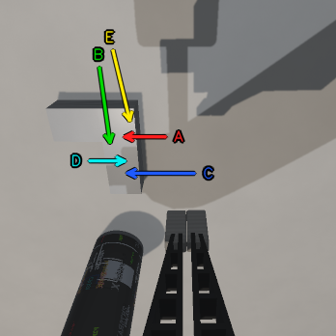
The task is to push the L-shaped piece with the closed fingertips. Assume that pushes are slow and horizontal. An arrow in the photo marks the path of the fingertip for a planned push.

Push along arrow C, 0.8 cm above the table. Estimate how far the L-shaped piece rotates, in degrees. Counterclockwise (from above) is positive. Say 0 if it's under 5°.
-22
